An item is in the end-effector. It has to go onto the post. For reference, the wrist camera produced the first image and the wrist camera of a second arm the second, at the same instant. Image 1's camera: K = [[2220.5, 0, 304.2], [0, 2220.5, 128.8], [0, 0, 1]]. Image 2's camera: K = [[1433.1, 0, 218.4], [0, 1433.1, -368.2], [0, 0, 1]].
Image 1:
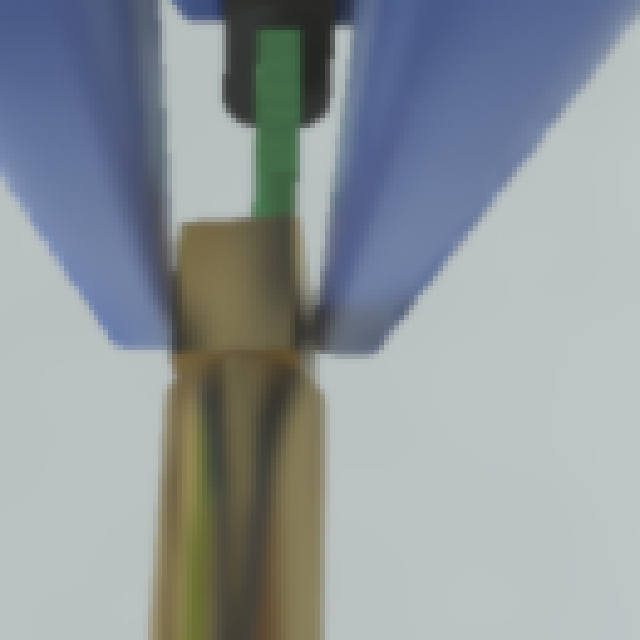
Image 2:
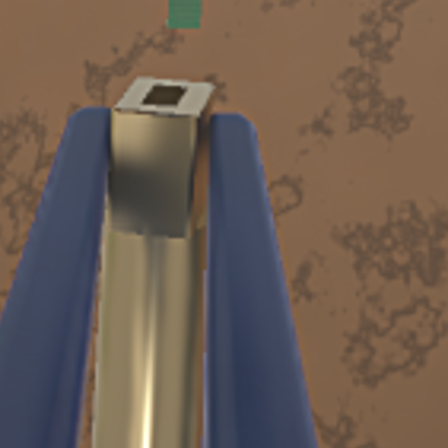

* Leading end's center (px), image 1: [250, 273]
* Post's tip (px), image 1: [274, 211]
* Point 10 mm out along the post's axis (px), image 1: [272, 293]
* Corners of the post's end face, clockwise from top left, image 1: [253, 170], [299, 172], [295, 251], [250, 249]
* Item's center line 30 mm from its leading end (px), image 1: [237, 605]
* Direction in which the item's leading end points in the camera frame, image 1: [0.01, -0.73, 0.68]
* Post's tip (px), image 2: [183, 26]
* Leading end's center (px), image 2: [164, 95]
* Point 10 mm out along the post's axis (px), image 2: [179, 117]
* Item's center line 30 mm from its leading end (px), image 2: [151, 366]
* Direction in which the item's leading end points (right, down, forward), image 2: [0.05, -1.00, 0.05]
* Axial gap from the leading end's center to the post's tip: 7.7 mm
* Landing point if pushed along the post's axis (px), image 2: [168, 25]
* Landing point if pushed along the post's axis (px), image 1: [253, 211]
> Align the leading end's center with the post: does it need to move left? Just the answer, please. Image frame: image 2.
No
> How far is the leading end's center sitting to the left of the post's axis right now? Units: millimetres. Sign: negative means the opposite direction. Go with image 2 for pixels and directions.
1.8
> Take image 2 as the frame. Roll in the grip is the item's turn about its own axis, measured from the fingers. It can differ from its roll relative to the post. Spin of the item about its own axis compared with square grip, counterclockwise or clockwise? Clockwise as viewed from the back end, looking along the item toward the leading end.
Counterclockwise
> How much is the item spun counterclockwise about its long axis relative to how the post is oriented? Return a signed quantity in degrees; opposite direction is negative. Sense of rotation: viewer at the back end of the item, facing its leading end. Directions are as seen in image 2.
9
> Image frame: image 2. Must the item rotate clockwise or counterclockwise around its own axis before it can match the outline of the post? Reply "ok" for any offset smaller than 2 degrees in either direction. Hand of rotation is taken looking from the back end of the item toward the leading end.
Clockwise
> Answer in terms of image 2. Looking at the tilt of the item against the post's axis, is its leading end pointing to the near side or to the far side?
Near side
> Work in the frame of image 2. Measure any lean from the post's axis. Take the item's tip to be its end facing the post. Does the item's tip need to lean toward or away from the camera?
It needs to lean away from the camera.
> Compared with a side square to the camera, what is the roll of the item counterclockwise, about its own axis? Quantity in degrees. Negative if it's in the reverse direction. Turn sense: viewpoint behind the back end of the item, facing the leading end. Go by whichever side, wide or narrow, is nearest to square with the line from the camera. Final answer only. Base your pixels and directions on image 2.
9
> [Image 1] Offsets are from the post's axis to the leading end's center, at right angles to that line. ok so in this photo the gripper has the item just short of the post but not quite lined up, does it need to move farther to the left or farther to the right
farther to the right
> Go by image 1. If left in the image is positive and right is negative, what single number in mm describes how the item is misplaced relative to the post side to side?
+1.8 mm
